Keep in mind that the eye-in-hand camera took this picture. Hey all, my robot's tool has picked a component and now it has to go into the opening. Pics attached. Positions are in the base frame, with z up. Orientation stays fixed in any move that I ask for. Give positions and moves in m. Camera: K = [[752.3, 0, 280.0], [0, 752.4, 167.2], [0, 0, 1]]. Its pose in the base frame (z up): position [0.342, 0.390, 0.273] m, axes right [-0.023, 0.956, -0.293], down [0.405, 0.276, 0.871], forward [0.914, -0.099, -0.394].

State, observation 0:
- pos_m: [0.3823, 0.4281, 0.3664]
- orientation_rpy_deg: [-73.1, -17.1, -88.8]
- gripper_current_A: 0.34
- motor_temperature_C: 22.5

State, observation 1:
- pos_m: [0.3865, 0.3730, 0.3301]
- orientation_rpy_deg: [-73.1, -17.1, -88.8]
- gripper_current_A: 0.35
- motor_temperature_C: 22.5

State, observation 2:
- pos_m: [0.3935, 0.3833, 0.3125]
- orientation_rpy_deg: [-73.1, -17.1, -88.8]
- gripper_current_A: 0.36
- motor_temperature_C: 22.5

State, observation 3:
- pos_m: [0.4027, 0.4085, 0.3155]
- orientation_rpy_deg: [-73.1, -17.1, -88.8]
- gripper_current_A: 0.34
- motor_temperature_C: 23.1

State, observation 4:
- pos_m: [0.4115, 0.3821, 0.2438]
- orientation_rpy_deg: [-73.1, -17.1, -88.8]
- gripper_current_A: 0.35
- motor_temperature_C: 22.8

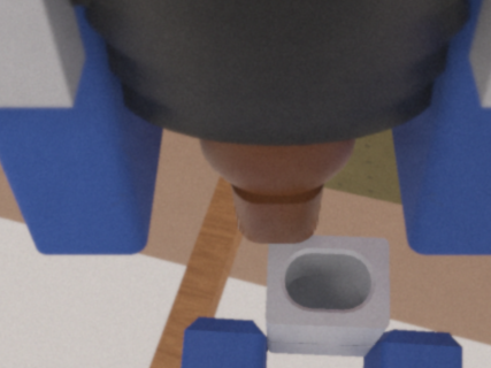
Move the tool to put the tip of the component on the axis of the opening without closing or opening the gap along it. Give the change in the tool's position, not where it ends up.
[0.0001, 0.0078, 0.0052]

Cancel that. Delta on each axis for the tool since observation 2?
[0.0180, -0.0012, -0.0687]

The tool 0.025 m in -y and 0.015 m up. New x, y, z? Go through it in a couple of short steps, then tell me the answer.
Now at [0.4115, 0.3821, 0.2438]
Move by [0.0000, -0.0250, 0.0150]
x: 0.4115 + 0.0000 = 0.4115
y: 0.3821 - 0.0250 = 0.3571
z: 0.2438 + 0.0150 = 0.2588
So: [0.4115, 0.3571, 0.2588]
